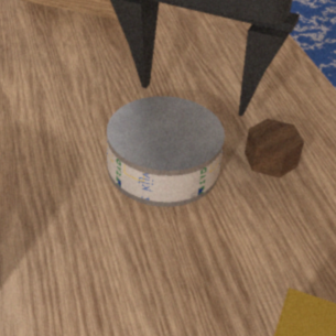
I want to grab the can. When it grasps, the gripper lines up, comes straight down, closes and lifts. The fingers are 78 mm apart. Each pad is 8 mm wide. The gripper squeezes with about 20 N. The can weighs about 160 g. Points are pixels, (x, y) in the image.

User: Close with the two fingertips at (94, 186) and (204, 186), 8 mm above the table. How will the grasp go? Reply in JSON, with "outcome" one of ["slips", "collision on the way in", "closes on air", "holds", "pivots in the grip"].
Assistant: {"outcome": "collision on the way in"}
